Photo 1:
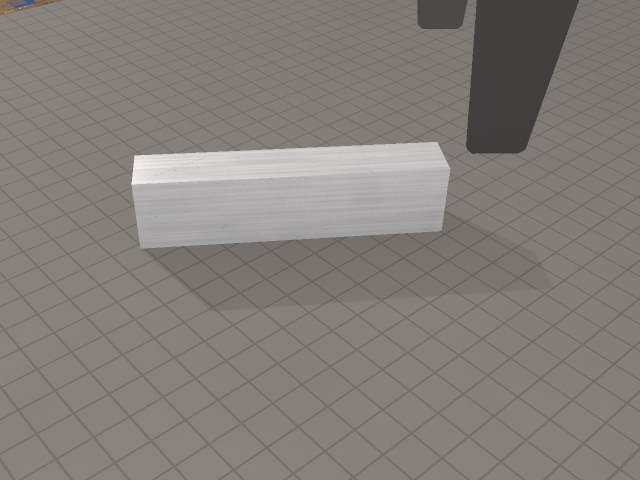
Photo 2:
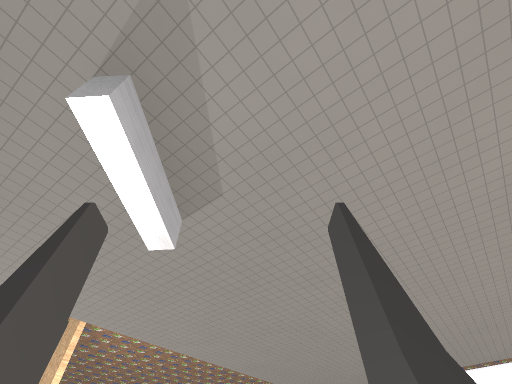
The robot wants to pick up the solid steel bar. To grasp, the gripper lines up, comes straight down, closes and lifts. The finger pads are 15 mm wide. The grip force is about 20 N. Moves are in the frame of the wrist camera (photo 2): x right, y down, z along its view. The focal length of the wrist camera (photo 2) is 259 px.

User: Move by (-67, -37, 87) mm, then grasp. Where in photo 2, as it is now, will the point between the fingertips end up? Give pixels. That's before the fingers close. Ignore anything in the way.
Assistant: (139, 149)

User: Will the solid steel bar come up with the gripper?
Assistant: Yes.

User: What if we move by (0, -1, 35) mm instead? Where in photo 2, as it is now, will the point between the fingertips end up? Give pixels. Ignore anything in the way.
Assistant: (228, 206)

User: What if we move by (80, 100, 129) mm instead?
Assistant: (335, 320)

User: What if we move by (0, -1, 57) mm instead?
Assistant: (232, 204)

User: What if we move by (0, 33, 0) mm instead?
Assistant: (218, 311)

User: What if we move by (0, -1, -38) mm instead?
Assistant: (192, 229)

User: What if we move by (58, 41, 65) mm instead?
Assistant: (330, 274)

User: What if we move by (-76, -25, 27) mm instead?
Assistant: (57, 154)
